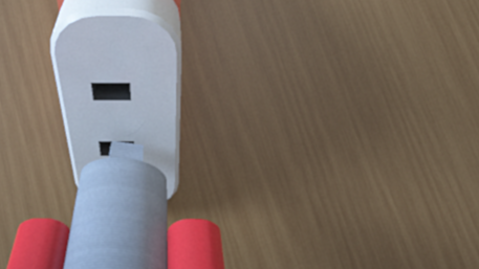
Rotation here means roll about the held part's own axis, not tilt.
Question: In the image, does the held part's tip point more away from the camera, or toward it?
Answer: Away
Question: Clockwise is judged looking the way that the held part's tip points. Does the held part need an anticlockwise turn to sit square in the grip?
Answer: Yes
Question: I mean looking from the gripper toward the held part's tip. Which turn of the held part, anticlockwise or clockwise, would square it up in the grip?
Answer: Anticlockwise
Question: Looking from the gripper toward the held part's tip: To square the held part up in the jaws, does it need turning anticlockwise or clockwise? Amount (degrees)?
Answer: 11.0° anticlockwise
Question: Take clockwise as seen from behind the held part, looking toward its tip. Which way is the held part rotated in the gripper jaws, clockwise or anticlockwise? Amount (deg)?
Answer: 11.0° clockwise
